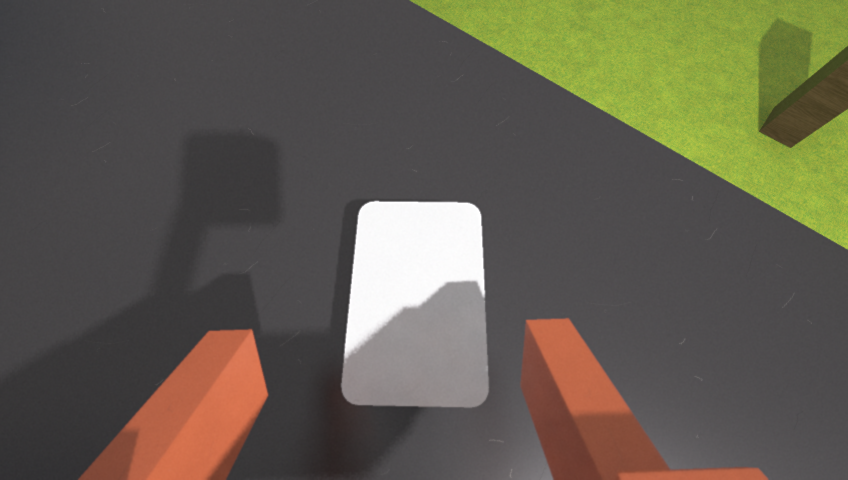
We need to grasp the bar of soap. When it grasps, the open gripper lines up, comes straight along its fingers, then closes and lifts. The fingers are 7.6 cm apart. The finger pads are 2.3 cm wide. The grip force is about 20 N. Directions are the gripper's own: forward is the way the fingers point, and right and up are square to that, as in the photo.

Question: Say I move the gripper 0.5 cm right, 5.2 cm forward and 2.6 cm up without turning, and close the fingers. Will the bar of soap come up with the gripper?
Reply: No

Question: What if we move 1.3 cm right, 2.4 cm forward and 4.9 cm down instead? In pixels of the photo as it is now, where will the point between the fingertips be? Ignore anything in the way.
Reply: [436, 416]

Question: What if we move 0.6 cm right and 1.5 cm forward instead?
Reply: [413, 326]

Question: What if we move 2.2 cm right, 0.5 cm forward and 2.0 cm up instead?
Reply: [466, 285]

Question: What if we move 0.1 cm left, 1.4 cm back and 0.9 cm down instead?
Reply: [385, 422]
